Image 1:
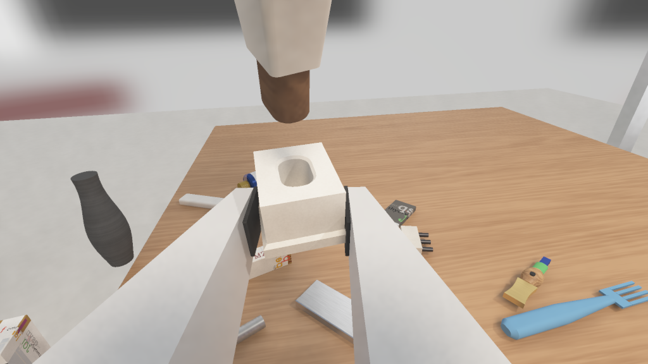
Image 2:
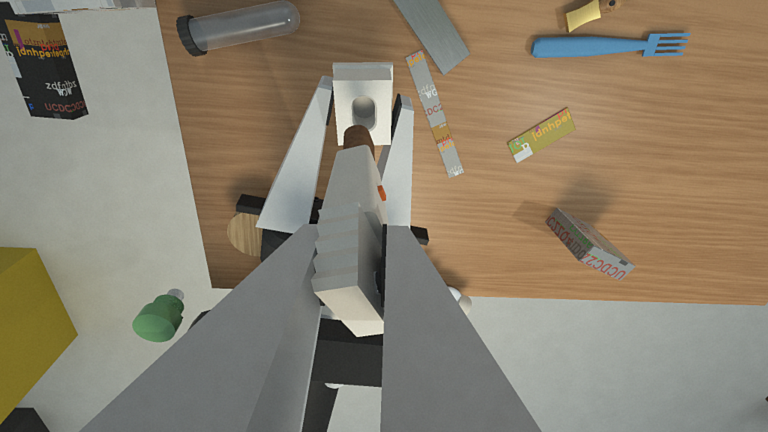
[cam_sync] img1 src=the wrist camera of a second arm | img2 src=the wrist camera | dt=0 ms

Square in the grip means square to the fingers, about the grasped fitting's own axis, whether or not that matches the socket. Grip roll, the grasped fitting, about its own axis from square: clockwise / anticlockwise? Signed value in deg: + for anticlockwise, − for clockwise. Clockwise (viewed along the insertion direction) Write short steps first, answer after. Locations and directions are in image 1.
Across its tip, its midline runs from (268, 111) to (301, 102)
Square in the fingers, that would run from (267, 108) to (302, 104)
So it's rolled about 15° anticlockwise
Answer: 15
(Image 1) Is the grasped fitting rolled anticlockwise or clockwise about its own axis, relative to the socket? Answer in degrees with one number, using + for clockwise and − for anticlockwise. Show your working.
Across its tip, its midline runs from (268, 111) to (301, 102)
Matched to the socket, that would run from (267, 108) to (302, 104)
So it's rolled about 16° anticlockwise
Answer: -16
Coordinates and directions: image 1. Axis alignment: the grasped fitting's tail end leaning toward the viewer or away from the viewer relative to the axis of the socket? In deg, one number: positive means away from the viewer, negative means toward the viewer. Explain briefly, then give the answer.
If it were straight, the grasped fitting would be seen about 67° from end-on
It's seen about 55° from end-on
Its tail end leans 67 - 55 = 12° toward the viewer, so its tip points away from the viewer
Answer: -12
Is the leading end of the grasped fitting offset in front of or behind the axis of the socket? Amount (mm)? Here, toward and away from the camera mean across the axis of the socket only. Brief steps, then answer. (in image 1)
Image 1: tip at (285, 106), socket at (295, 169)
Image 2: tip at (359, 140), socket at (363, 114)
Let g be the gap along the axis, d the offset away from image 1's camera, and s the offset to the right in image 1
s ≈ -1.3 mm
In image 1 it looks 19.4 mm out along the axis: 0.82 g + 0.57 d = 19.4
In image 2 it looks 10.9 mm out along the axis: 0.4 g - 0.92 d + 0.04 s = 10.9
Solving: g = 24.5 mm, d = -1.2 mm
Answer: In front, 1.2 mm
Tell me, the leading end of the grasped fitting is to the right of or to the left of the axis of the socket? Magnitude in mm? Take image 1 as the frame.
Left, 1.3 mm
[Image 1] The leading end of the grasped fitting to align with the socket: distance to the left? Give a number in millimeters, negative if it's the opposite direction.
-1.3
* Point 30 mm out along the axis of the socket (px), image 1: (287, 87)
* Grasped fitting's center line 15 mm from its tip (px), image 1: (282, 58)
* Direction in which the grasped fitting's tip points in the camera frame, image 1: [-0.05, 0.66, 0.75]
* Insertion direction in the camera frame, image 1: [0.01, 0.80, 0.61]
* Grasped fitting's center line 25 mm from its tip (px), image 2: (358, 180)
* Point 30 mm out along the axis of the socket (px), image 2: (362, 143)
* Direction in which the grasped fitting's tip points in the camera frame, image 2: [-0.03, -0.79, 0.62]
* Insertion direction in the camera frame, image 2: [-0.03, -0.64, 0.77]
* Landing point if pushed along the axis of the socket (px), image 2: (360, 116)
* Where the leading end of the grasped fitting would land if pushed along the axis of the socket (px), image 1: (291, 172)
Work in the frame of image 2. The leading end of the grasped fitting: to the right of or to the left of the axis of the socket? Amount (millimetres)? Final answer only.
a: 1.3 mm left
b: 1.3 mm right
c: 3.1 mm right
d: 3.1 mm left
a
